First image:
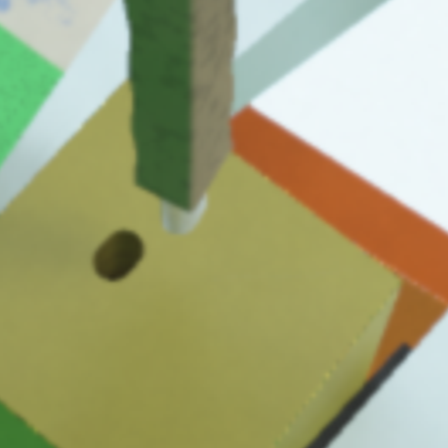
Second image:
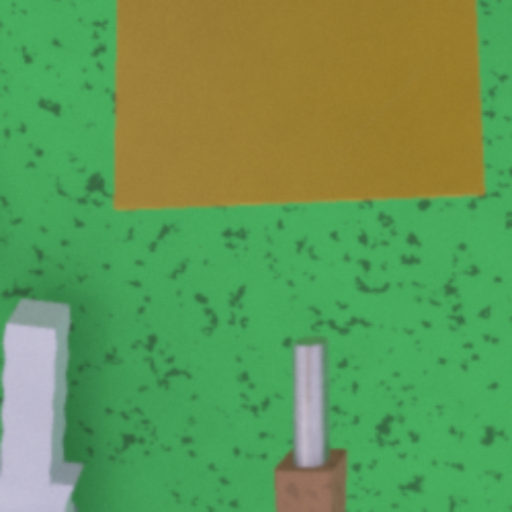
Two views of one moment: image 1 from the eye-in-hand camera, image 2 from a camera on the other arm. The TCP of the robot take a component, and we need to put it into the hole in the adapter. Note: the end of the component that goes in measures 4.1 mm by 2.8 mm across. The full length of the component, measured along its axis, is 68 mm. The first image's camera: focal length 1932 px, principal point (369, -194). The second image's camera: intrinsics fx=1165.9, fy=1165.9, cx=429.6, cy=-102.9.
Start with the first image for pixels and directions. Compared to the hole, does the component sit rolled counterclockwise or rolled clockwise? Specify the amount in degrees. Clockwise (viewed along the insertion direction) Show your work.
Across its leading end, its midline runs from (167, 202) to (199, 219)
Matched to the hole, that would run from (168, 200) to (197, 221)
So it's rolled about 9° counterclockwise
Final answer: counterclockwise, 9 degrees

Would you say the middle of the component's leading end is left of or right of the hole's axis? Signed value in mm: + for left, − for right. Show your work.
Leading end at (183, 210), hole at (118, 255)
Gap along the axis ≈ 12.1 mm
Pushed straight in, it lands at (177, 268)
Its miss has a component of 59.4 px right
Scale that way ≈ 12.35 px/mm
Offset = 59.4 / 12.35 = 4.8 mm
Final answer: -4.8

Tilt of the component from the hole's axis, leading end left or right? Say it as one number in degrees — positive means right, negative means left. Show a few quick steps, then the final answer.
Leading end at (183, 210)
30 mm back along its center line: (182, 40)
If it were straight, that would be at (202, 28)
The difference has a component of 18.8 px left
At about 15.84 px/mm, that's 18.8 / 15.84 = 1.2 mm
Its back end leans asin(1.2 / 30) = 2° that way, so its leading end points right
Final answer: 2

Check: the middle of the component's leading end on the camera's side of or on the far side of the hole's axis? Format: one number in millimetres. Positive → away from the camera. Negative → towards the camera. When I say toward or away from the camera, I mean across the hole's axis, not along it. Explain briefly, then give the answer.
The first image: leading end at (183, 210), hole at (118, 255)
The second image: leading end at (310, 341), hole at (261, 197)
Let g be the gap along the axis, d the offset away from the first image's camera, and s the offset to the right in the first image
s ≈ 4.8 mm
In the first image it looks 3.3 mm out along the axis: 0.36 g + 0.93 d - 0.04 s = 3.3
In the second image it looks 12.2 mm out along the axis: 1.0 g + 0.03 d + 0.03 s = 12.2
Solving: g = 12.1 mm, d = -0.9 mm
Final answer: -0.9

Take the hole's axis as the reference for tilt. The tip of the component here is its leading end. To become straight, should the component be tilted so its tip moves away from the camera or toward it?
It should be tilted so its tip moves toward the camera.

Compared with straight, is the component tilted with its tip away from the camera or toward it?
It's tilted with its tip away from the camera.
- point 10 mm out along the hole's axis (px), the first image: (120, 207)
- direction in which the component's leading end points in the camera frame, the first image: [-0.08, 0.54, 0.84]
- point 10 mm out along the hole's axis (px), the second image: (262, 314)
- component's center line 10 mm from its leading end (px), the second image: (311, 464)
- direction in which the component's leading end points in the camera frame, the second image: [-0.02, -0.99, 0.16]
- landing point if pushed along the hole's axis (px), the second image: (308, 196)
